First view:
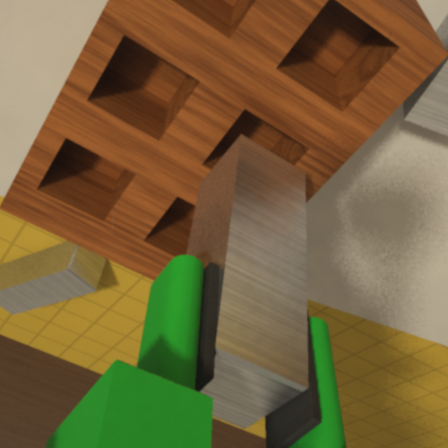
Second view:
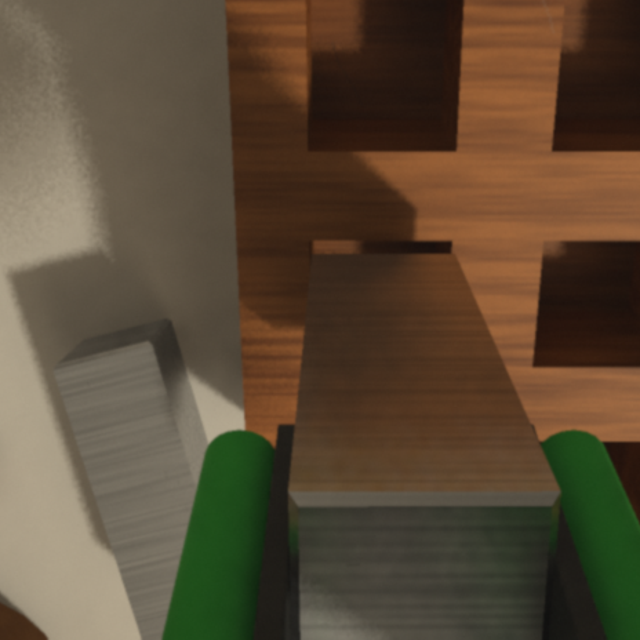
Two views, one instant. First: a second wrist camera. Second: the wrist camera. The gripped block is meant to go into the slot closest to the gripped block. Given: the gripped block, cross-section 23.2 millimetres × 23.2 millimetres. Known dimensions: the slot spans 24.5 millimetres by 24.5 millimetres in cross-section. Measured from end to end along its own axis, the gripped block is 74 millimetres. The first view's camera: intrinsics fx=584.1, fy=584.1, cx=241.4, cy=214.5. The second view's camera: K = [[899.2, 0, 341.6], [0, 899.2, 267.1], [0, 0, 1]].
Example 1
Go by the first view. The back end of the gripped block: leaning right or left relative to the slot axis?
left
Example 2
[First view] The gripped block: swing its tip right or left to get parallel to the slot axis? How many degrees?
left, 3 degrees
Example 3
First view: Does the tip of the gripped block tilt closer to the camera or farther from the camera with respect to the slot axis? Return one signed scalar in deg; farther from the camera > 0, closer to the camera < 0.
-4
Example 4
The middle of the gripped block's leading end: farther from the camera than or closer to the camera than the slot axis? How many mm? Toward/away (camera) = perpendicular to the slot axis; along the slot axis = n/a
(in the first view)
farther, 1 mm
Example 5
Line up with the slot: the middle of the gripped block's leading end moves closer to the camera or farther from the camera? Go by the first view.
closer
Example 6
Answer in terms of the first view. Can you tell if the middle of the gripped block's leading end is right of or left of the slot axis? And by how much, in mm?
left, 1 mm
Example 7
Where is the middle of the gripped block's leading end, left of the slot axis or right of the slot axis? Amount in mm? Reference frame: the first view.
left, 1 mm
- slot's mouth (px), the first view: (255, 156)
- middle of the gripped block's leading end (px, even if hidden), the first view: (251, 176)
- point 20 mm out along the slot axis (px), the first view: (254, 195)
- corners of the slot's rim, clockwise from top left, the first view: (244, 108), (309, 148), (264, 199), (201, 164)
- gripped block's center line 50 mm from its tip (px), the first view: (240, 305)
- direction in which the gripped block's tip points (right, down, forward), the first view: [0.07, -0.68, 0.73]
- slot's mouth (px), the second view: (379, 305)
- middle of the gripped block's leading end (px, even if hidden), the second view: (382, 319)
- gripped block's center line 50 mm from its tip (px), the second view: (403, 473)
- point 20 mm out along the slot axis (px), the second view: (384, 358)
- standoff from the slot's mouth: 9 mm
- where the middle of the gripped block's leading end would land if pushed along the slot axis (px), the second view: (380, 297)
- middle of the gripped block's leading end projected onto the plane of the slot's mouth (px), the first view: (252, 159)
